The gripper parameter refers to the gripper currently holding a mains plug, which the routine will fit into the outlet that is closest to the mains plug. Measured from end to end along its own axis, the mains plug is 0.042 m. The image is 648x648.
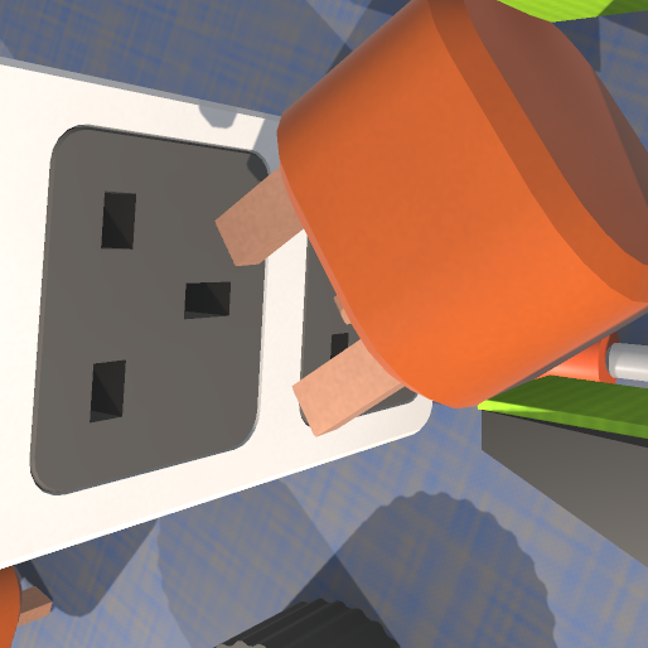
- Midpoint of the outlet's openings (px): (169, 302)
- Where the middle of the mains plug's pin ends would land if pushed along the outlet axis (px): (178, 301)
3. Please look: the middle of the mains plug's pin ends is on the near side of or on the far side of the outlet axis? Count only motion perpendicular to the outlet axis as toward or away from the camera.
Far side
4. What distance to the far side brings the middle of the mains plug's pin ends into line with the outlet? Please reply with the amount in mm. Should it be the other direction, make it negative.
-1.7
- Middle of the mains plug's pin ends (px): (321, 315)
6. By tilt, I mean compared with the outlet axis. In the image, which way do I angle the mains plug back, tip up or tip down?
Tip up
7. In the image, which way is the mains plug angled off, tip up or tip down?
Tip down
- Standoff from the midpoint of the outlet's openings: 25.2 mm
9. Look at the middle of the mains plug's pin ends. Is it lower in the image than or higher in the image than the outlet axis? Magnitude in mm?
Higher, 0.2 mm
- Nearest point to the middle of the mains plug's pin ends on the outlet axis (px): (312, 316)
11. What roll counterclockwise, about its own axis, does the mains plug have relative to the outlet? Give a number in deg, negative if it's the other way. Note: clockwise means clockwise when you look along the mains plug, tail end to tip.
3.3
